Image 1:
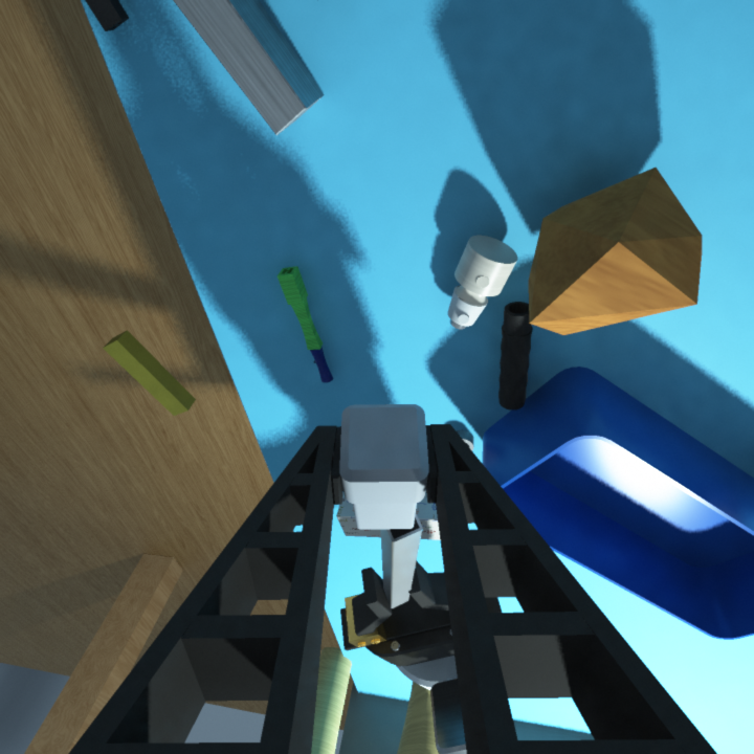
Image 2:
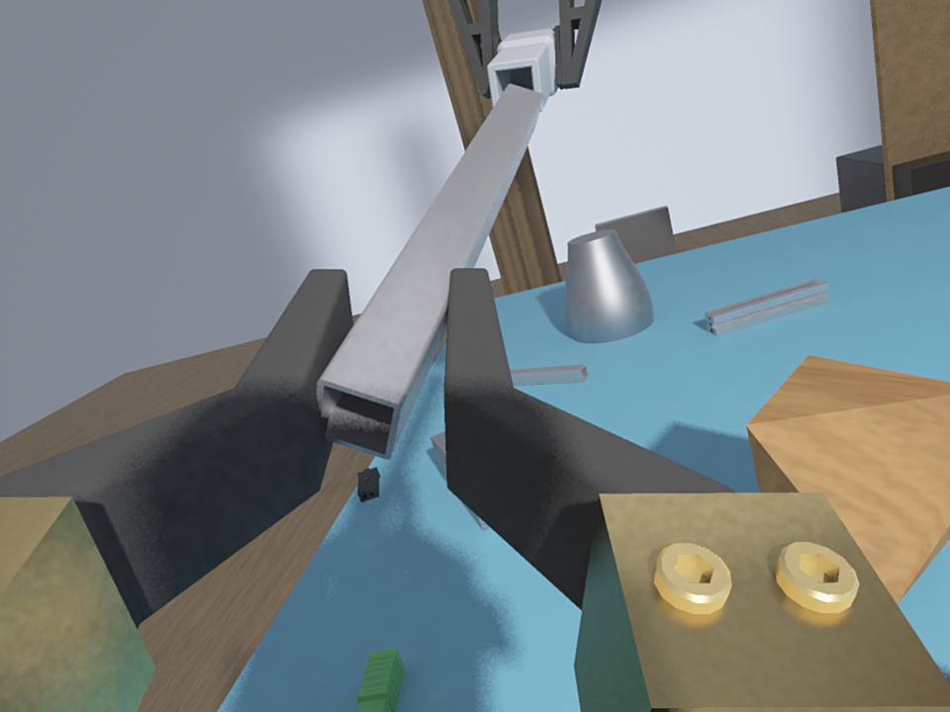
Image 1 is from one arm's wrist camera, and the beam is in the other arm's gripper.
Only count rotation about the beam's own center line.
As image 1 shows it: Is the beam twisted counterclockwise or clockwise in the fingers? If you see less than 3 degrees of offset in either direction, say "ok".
counterclockwise
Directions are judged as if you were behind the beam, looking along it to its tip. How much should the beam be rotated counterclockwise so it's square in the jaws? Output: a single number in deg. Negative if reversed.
13
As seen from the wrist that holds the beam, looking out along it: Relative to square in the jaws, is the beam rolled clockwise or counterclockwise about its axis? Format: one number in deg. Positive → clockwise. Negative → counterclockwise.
13
